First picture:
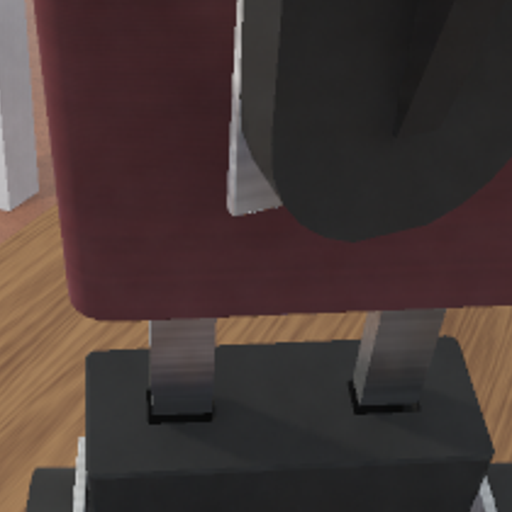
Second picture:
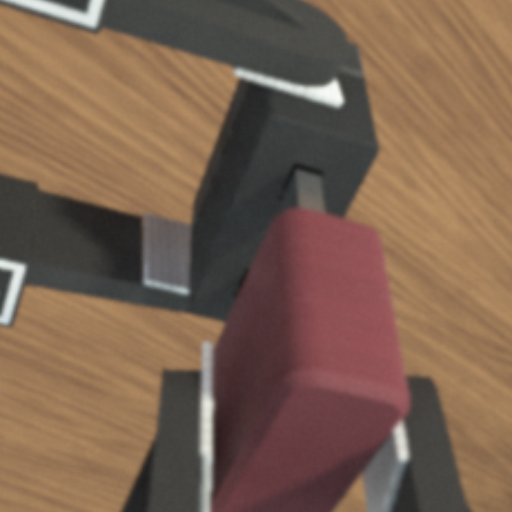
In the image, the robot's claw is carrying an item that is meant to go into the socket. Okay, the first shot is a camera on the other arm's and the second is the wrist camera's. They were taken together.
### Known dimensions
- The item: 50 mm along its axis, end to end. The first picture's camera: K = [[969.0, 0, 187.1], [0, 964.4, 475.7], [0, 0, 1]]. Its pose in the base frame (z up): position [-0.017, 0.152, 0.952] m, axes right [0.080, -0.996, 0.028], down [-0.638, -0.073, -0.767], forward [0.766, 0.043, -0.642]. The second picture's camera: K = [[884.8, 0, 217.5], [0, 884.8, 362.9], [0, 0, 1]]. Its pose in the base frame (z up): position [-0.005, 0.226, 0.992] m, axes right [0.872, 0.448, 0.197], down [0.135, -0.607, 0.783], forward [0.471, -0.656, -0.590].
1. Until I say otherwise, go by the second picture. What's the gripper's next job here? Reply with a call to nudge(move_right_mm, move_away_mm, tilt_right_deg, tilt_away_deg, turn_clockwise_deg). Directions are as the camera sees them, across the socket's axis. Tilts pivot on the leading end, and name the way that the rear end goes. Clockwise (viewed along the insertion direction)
nudge(0.0, 0.0, 0, 0, 0)

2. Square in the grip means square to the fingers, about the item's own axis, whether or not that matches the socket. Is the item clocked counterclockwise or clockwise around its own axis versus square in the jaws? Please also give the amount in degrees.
16.1 deg clockwise
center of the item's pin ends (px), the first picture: [283, 398]
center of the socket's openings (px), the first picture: [282, 400]
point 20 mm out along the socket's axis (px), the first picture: [302, 256]
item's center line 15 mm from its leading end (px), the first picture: [297, 294]
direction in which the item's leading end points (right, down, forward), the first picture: [-0.01, 0.60, 0.80]
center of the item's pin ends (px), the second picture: [275, 240]
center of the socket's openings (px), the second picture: [275, 238]
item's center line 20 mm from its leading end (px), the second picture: [279, 326]
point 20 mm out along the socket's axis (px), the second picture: [280, 324]
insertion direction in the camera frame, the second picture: [0.01, -0.73, 0.68]
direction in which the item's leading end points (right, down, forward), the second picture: [0.01, -0.73, 0.68]
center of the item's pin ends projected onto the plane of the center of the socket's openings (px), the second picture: [275, 238]
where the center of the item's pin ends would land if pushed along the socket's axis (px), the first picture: [282, 400]
